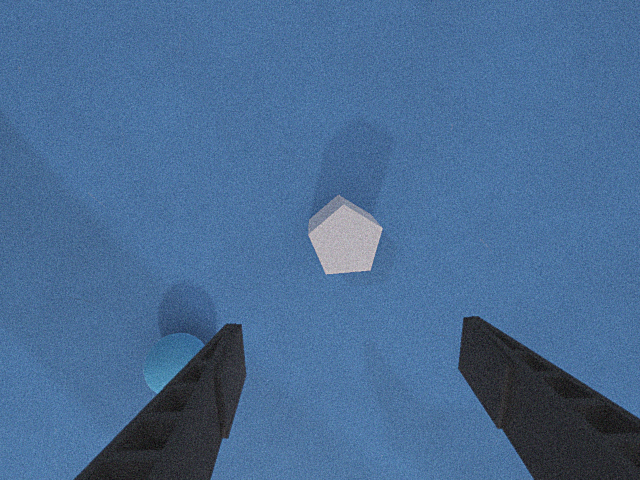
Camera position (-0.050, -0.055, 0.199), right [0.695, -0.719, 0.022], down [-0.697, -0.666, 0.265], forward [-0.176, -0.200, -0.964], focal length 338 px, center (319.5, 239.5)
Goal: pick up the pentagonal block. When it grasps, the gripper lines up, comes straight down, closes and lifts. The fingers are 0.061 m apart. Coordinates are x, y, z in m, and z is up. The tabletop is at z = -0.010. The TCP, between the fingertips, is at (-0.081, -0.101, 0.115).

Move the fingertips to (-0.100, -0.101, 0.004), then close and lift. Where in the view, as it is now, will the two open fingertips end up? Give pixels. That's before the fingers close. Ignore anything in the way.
(258, 264) and (359, 262)

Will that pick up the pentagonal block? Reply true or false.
false
